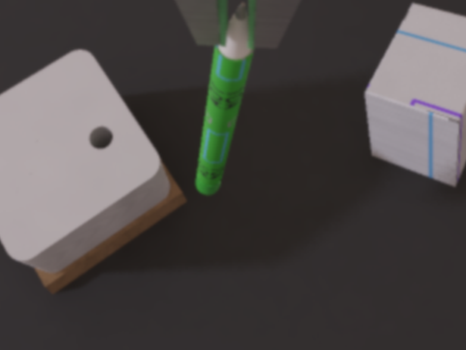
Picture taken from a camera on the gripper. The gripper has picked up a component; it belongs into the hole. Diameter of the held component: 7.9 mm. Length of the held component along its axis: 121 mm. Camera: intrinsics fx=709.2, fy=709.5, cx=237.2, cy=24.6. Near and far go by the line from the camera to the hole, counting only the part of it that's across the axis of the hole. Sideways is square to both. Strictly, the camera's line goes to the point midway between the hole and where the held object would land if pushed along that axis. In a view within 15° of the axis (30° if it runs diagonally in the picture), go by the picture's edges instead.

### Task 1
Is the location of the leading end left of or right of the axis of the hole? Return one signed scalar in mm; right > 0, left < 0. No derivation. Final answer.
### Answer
26.4
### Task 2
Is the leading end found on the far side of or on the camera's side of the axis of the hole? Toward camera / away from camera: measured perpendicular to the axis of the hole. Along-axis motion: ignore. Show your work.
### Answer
Leading end at (207, 183), hole at (101, 137)
Gap along the axis ≈ 3.8 mm
Pushed straight in, it lands at (208, 186)
Its miss has a component of 89.8 px towards the camera
Scale that way ≈ 2.83 px/mm
Offset = 89.8 / 2.83 = 31.7 mm
So: Camera's side
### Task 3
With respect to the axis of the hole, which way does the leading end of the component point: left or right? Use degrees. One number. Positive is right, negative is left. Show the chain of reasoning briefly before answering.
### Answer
Leading end at (207, 183)
50 mm back along its center line: (217, 133)
If it were straight, that would be at (200, 144)
The difference has a component of 19.8 px right
At about 3.7 px/mm, that's 19.8 / 3.7 = 5.4 mm
Its rear end leans asin(5.4 / 50) = 6° that way, so its leading end points left
So: -6
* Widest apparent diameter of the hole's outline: 25 px
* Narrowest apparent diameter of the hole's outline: 22 px
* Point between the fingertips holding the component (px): (237, 37)
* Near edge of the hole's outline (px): (105, 148)
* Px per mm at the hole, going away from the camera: 2.7
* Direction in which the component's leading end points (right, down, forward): [-0.09, 0.47, 0.88]
